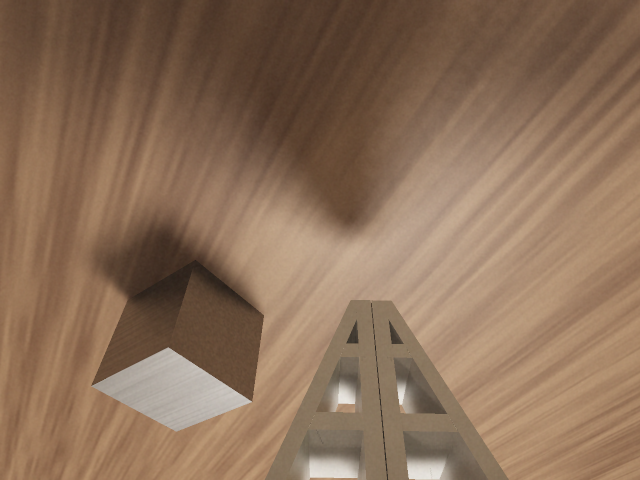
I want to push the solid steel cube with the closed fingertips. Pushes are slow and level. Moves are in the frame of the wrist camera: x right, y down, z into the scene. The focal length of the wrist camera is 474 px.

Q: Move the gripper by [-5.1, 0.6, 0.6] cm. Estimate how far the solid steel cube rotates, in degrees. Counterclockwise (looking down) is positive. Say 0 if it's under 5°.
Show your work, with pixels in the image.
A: The push goes from [368, 323] to [164, 342].
In the image, it goes mostly left.
The center of mass is at [185, 347]. Projected to the push's height, it's at [177, 375].
The push's line passes above the center of mass.
Pushing left, above the center of mass, turns it counterclockwise.
Answer: 36

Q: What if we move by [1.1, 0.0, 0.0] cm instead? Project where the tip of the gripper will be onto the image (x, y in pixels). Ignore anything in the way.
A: [416, 323]
